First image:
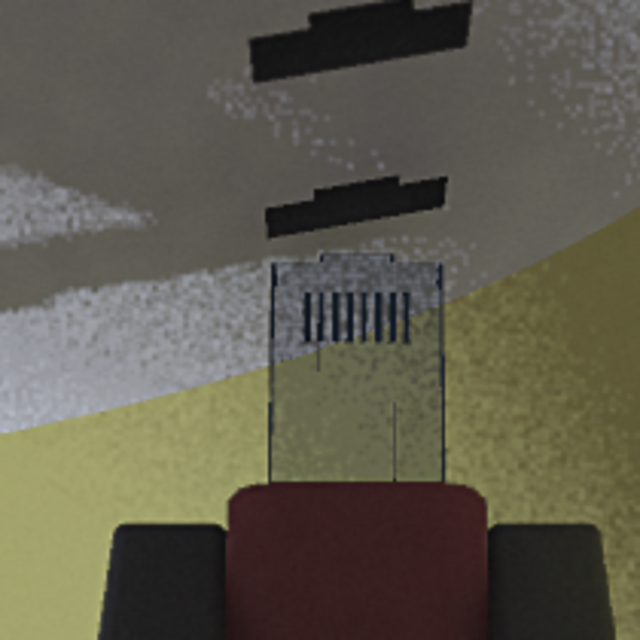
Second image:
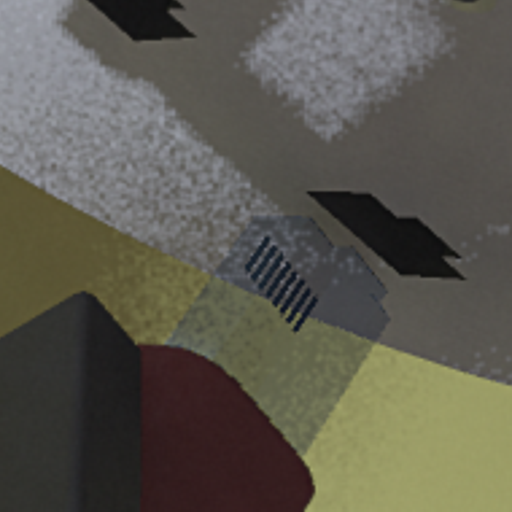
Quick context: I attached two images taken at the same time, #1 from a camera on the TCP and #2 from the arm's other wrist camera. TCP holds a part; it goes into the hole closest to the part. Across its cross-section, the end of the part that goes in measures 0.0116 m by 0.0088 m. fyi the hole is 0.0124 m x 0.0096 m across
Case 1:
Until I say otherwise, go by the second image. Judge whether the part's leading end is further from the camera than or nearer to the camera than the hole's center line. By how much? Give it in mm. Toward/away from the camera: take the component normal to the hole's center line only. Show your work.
The second image: tip at (323, 264), hole at (385, 235)
The first image: tip at (356, 273), hole at (356, 207)
Let g be the gap along the axis, d the offset away from the second image's camera, and s the offset to the right in the second image
s ≈ -3.5 mm
In the second image it looks 4.1 mm out along the axis: 0.94 g + 0.35 d = 4.1
In the first image it looks -0.8 mm across the axis (right is positive): 0.59 d + 0.81 s = -0.8
Solving: g = 3.1 mm, d = 3.4 mm
Answer: Further, 3.4 mm
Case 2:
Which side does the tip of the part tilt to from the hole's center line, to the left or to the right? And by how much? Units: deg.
Right, 8°
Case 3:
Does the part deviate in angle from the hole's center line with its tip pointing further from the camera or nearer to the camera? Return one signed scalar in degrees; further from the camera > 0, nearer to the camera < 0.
7
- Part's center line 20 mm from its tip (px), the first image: (356, 575)
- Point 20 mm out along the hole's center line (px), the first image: (413, 506)
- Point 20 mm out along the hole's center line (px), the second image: (281, 470)
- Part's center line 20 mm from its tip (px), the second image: (187, 469)
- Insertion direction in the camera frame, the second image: [0.44, -0.76, 0.48]
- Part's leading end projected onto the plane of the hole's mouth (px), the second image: (339, 230)
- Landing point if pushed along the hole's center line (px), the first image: (348, 229)
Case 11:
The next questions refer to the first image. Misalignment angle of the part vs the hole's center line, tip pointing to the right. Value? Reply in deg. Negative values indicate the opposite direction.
11
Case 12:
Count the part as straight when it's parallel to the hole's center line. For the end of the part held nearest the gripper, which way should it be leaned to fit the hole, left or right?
right
